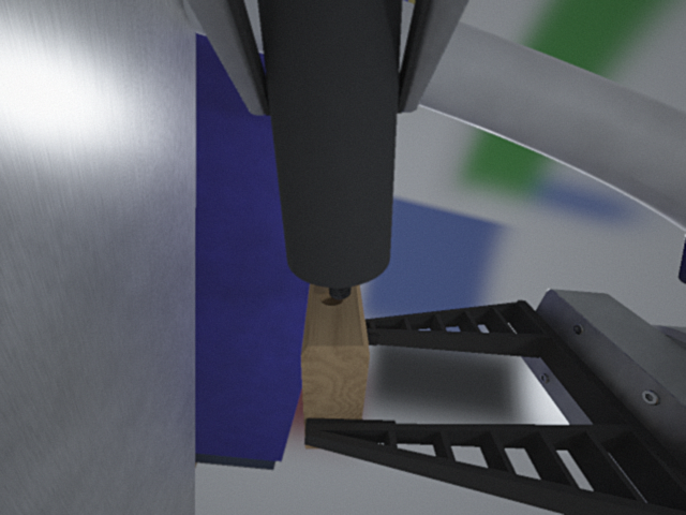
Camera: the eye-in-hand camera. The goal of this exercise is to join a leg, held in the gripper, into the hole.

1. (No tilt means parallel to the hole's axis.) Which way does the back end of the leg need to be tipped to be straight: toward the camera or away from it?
The back end needs to be tipped away from the camera.
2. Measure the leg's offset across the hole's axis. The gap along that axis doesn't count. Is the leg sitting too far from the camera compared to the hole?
No
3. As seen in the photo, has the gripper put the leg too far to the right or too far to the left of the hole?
It has put it too far to the right.
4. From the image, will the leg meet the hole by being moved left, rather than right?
Yes
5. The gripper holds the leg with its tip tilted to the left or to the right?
The tip is tilted to the right.
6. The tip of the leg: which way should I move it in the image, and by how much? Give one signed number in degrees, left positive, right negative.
3°
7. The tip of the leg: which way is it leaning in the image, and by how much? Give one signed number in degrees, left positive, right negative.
-3°
